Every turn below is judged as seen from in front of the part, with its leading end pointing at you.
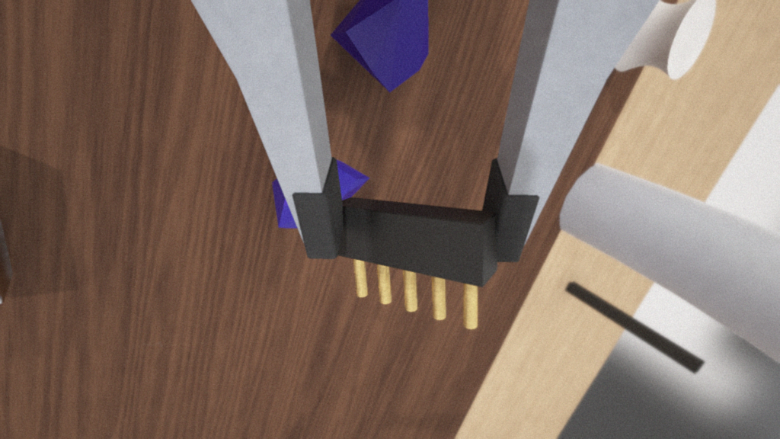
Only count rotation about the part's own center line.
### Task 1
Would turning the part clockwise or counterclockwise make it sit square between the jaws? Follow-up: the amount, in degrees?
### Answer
Clockwise, 31°
